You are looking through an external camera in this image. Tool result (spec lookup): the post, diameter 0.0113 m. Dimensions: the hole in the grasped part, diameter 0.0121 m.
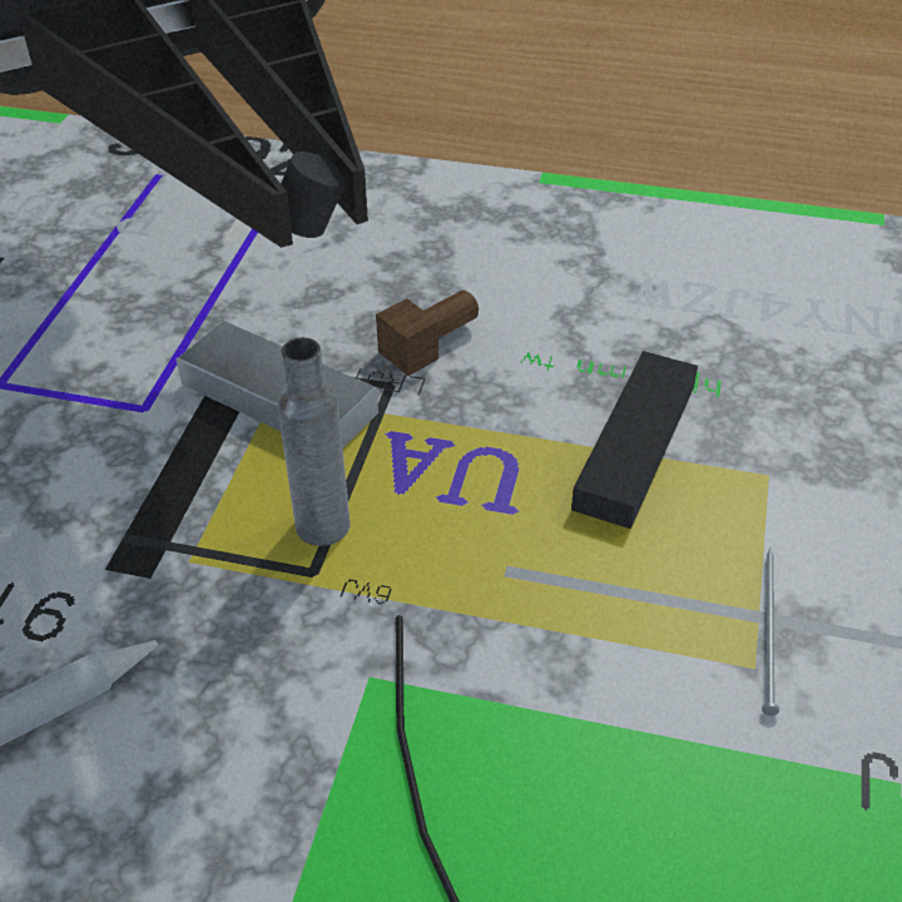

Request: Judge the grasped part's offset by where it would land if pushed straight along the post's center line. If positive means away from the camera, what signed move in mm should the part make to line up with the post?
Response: +3 mm
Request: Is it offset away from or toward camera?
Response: Toward
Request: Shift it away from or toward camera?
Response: Away
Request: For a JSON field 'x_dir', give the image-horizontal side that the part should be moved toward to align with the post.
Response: left
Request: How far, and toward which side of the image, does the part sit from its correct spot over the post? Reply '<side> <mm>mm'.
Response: right 3mm
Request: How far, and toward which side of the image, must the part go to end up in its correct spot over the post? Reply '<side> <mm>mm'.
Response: left 3mm
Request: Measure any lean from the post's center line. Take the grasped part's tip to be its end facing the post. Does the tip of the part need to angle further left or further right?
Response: Further right
